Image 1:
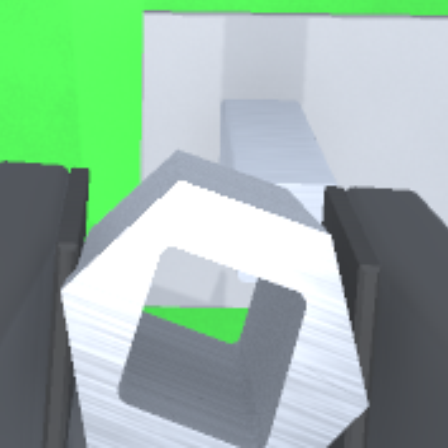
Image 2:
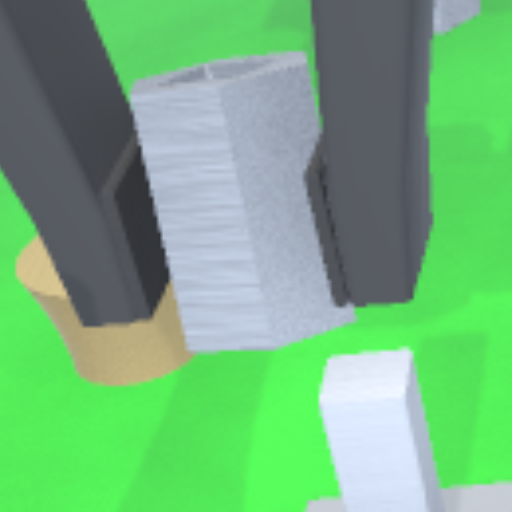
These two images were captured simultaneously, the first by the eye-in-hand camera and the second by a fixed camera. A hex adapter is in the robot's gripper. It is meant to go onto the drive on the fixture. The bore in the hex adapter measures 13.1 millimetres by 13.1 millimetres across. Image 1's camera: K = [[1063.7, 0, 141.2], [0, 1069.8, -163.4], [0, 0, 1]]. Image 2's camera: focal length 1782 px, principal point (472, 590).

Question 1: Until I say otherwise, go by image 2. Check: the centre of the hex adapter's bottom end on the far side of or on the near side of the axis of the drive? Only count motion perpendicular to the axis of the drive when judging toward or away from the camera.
Far side

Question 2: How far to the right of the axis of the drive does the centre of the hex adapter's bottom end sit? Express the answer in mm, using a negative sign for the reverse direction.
-11.2

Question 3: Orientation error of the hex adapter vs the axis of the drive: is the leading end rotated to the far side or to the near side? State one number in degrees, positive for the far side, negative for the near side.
-15

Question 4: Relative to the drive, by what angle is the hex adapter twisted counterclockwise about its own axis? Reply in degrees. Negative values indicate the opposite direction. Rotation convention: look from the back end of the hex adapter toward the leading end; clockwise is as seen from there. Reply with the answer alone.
-18

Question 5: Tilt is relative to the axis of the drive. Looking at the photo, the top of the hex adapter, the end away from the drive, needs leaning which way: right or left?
left

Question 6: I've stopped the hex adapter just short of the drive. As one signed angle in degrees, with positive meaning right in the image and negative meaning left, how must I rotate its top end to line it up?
-2°
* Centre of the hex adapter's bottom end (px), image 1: (200, 268)
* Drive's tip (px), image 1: (288, 233)
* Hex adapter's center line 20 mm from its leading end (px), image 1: (206, 307)
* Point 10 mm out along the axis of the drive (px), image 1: (299, 269)
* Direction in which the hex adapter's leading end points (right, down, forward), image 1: [0.03, 0.21, 0.98]
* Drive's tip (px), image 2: (365, 376)
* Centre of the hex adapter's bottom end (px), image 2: (272, 324)
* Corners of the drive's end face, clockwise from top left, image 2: (328, 356), (412, 348), (405, 396), (317, 405)
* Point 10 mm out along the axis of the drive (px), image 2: (352, 317)
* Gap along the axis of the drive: 10.2 mm
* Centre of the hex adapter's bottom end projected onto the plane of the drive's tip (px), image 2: (287, 384)
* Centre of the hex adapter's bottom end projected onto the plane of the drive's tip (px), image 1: (197, 232)

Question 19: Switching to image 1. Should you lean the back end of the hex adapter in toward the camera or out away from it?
away

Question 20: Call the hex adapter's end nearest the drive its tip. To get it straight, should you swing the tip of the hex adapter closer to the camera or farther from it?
closer
